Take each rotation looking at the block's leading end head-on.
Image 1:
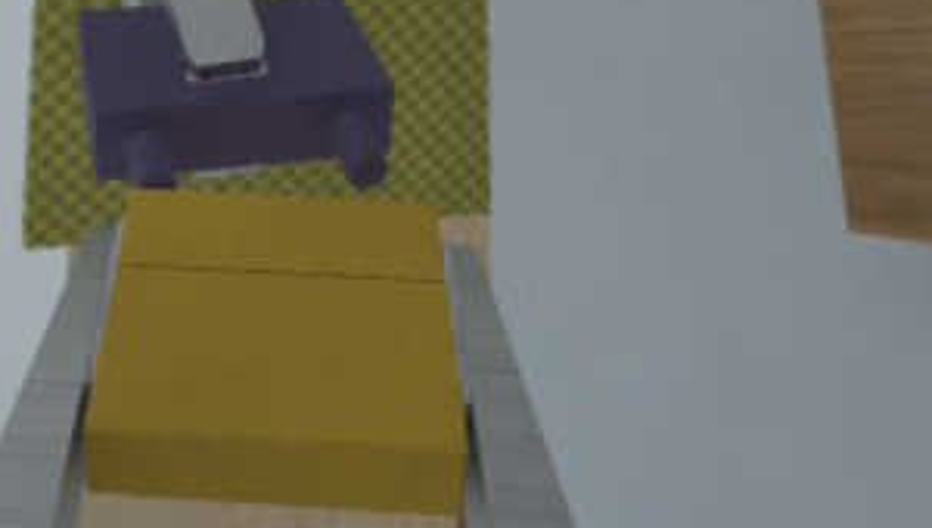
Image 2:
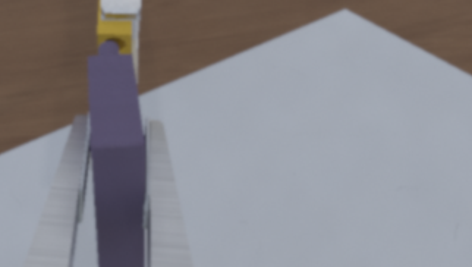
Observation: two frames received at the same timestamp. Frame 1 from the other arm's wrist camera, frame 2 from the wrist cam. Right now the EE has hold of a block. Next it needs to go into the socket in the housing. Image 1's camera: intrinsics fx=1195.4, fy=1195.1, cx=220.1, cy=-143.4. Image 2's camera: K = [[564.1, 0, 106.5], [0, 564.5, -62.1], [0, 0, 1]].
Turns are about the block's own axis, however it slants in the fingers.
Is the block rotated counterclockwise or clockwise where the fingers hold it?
clockwise
